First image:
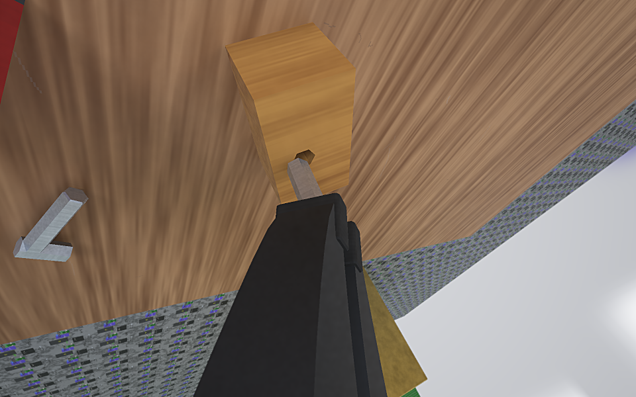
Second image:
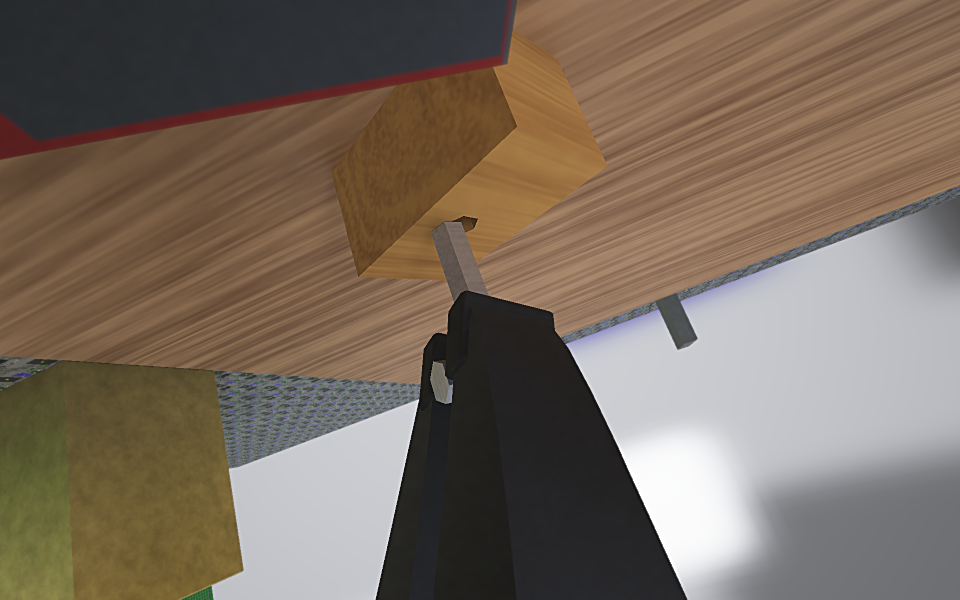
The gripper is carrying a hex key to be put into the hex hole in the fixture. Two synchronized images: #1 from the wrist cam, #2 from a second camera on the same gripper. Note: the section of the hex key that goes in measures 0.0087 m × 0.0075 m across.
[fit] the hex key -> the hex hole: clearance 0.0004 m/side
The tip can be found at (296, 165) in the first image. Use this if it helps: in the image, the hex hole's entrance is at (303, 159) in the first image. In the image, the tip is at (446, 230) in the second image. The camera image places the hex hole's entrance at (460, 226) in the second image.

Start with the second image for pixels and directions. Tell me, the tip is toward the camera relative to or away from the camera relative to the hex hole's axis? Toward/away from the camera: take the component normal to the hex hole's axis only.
toward
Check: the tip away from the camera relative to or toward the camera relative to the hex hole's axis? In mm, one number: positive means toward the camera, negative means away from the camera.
1.5
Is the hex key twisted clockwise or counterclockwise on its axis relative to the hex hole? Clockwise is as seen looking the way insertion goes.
counterclockwise
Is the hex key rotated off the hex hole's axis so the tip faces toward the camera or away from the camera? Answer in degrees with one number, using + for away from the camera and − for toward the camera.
8
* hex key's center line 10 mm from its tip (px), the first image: (304, 183)
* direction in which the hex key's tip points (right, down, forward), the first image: [-0.32, -0.71, 0.63]
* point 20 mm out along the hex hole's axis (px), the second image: (485, 301)
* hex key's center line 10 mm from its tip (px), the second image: (458, 264)
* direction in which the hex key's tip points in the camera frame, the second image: [-0.31, -0.85, 0.42]
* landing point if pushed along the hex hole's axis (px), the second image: (446, 228)
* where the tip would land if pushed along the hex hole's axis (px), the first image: (296, 164)
